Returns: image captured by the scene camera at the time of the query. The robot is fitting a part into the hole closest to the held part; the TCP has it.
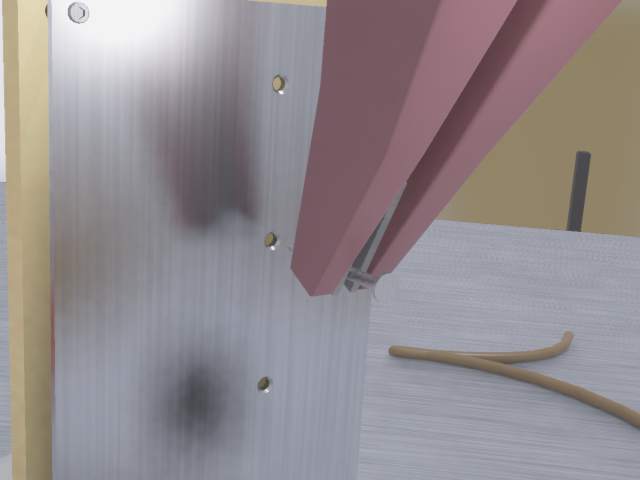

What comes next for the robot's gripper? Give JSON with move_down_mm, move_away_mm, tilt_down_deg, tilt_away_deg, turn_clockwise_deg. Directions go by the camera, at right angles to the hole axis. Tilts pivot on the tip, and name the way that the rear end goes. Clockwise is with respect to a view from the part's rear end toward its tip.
{"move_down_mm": 0.0, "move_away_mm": 0.0, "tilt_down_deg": 0, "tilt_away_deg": 0, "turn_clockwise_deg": 0}
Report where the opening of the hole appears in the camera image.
(272,240)
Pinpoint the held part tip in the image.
(287,247)
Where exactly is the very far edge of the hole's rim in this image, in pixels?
(277,242)
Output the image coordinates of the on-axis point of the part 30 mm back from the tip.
(360,277)
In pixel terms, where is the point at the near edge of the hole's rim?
(267,238)
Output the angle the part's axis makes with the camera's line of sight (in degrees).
36.8°
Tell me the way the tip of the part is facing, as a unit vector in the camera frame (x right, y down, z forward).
[-0.58, -0.22, 0.78]
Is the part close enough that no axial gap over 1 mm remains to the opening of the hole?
no
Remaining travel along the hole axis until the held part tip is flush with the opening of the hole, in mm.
7.2 mm
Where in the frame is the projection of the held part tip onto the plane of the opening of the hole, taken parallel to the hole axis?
(272,240)
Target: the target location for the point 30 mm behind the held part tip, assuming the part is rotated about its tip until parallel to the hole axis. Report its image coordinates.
(359,277)
